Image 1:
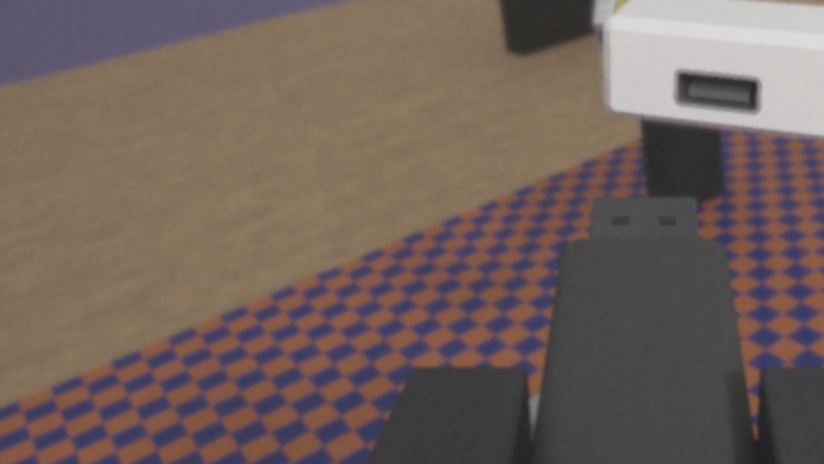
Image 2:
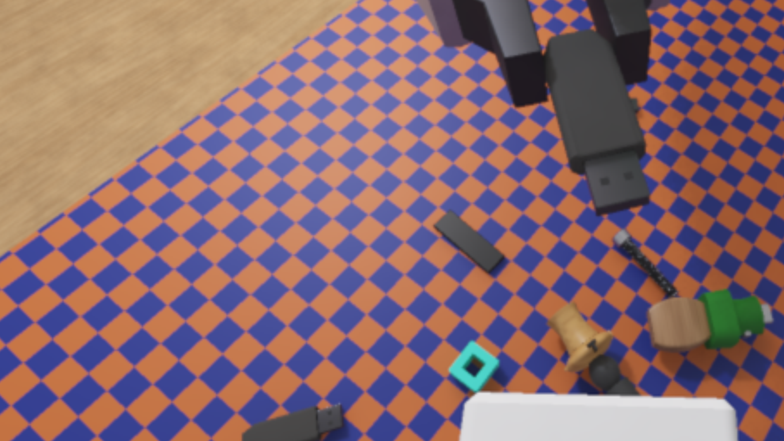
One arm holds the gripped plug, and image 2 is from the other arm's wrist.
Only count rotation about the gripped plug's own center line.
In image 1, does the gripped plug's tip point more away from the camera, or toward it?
Away
